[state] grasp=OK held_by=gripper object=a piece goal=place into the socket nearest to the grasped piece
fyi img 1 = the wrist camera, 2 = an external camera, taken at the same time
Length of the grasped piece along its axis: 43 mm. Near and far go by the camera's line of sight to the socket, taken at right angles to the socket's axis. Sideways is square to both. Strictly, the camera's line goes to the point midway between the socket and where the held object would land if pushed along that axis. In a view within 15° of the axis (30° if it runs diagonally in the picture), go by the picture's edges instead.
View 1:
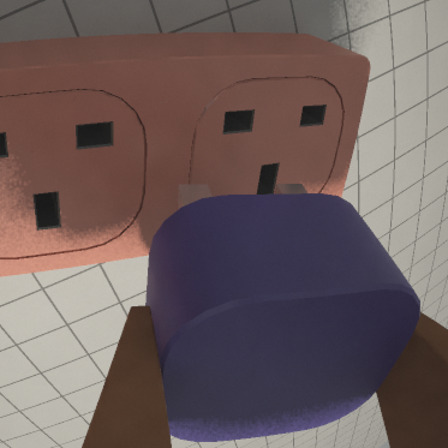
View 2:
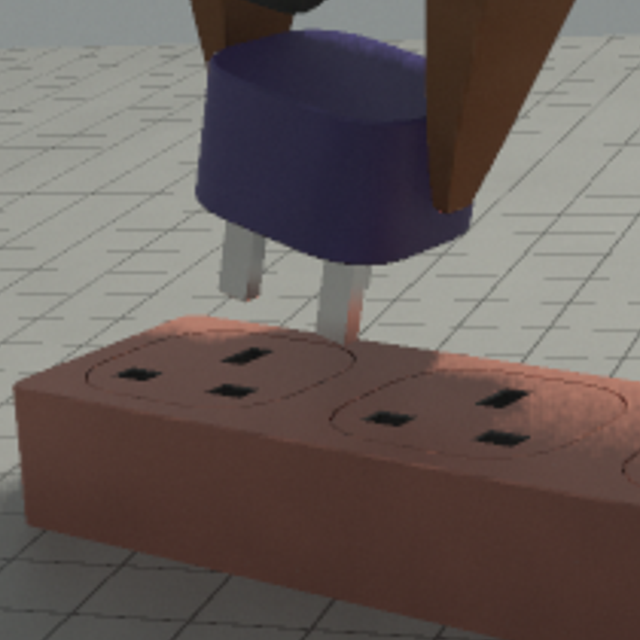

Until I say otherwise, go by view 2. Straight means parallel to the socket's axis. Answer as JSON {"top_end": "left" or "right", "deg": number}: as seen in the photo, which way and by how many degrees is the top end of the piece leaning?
{"top_end": "right", "deg": 11}
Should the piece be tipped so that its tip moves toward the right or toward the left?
Its tip should move toward the right.
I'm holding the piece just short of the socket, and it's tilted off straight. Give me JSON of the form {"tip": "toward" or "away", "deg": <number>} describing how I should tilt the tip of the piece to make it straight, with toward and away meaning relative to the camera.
{"tip": "toward", "deg": 9}
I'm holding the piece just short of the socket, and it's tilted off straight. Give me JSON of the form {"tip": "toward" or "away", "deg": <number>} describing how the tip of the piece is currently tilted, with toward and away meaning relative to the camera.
{"tip": "away", "deg": 9}
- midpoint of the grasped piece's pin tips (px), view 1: (234, 226)
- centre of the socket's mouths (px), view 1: (272, 154)
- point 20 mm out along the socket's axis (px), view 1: (319, 194)
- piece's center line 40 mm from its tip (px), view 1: (284, 365)
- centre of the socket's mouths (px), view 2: (219, 367)
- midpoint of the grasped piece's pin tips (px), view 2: (320, 303)
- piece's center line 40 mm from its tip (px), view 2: (347, 90)
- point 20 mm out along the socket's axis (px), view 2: (210, 258)
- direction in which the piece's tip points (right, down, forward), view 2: [-0.11, 0.95, 0.29]
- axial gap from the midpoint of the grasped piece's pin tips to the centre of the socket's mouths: 10 mm
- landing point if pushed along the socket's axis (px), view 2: (324, 359)
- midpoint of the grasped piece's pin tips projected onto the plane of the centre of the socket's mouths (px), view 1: (216, 203)
